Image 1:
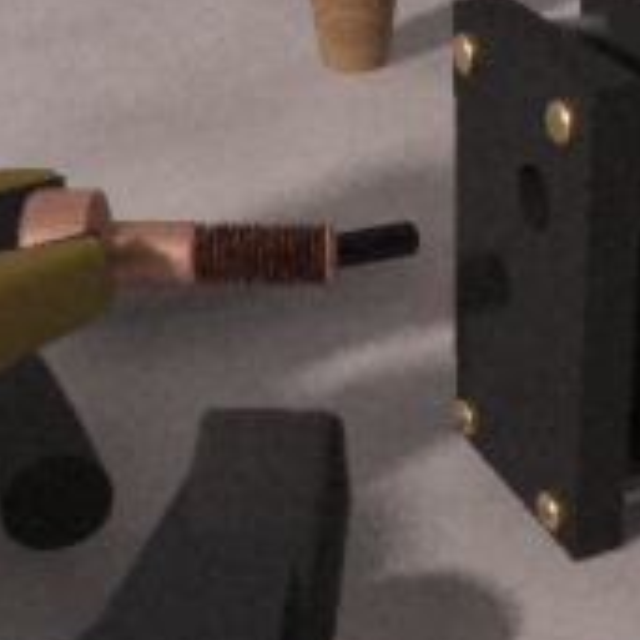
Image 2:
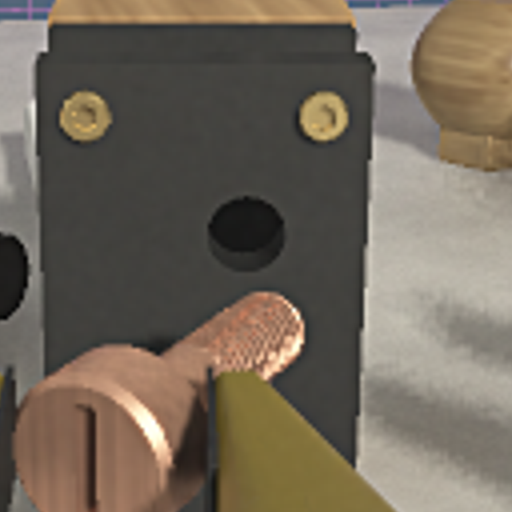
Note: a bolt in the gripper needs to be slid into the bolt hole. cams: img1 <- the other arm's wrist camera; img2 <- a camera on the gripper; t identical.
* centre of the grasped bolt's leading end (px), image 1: [333, 254]
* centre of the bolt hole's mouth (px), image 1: [533, 198]
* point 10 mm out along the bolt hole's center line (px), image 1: [462, 213]
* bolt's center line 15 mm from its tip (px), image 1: [207, 254]
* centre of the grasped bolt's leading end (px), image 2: [269, 329]
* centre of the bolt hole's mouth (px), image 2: [246, 235]
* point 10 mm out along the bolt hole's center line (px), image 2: [249, 262]
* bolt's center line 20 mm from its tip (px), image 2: [175, 398]
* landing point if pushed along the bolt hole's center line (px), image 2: [256, 245]
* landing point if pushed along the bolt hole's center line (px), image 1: [537, 210]
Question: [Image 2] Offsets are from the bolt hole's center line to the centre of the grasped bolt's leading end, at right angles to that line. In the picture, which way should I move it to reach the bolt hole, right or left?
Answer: left
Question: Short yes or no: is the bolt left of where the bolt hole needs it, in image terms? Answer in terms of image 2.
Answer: No
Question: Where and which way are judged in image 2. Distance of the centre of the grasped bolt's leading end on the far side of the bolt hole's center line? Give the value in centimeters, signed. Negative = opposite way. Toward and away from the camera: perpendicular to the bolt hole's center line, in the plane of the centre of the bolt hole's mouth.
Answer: 0.1
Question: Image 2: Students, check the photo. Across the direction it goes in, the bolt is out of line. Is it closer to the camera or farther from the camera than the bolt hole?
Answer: Farther
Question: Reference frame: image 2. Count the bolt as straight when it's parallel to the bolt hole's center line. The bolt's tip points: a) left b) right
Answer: b
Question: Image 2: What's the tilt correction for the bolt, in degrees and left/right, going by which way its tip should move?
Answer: 27.0° left
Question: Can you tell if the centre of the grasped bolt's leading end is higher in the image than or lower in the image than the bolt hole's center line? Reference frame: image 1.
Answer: lower
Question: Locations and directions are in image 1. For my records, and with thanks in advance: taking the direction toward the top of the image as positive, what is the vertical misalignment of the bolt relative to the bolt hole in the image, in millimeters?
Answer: -2 mm
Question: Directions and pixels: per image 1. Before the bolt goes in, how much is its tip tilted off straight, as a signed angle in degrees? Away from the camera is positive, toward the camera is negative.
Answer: -24.5°
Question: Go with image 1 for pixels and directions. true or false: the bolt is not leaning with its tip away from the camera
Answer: true
